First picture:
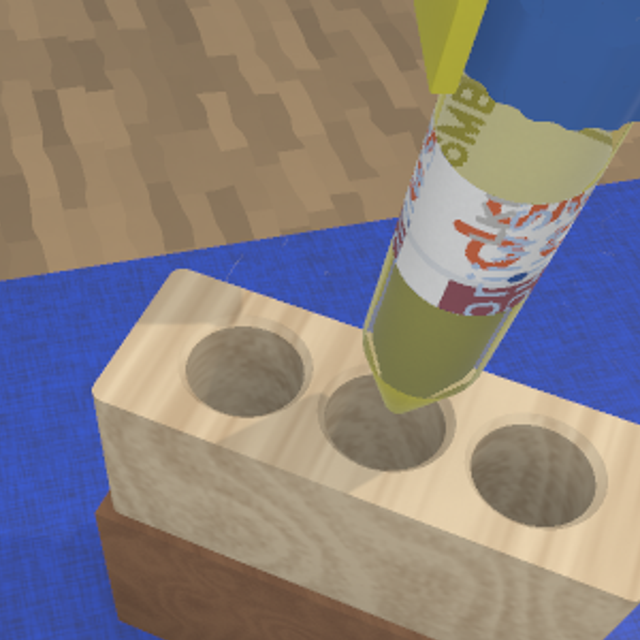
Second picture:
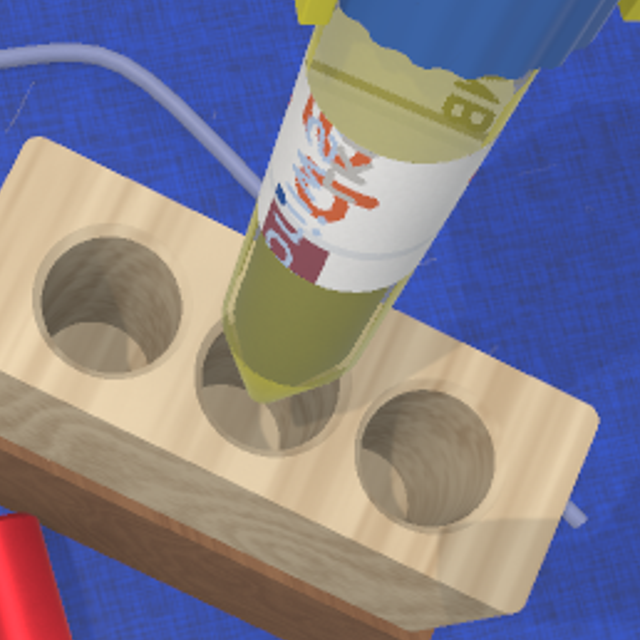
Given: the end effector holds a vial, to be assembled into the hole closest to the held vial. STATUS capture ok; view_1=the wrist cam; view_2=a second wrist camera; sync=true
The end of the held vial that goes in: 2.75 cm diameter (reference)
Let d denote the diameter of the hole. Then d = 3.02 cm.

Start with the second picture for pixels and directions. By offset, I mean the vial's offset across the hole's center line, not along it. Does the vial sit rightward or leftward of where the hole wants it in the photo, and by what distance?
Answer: Leftward, 3 mm
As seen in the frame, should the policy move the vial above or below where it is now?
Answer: Above
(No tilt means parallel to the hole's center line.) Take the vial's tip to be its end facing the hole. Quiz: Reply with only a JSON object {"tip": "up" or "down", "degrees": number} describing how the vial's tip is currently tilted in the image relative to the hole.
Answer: {"tip": "down", "degrees": 11}
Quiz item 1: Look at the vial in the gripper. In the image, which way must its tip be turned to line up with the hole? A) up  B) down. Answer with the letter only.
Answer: A
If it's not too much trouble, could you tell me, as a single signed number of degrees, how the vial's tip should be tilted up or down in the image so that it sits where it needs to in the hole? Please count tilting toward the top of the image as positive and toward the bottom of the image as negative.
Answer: +11°
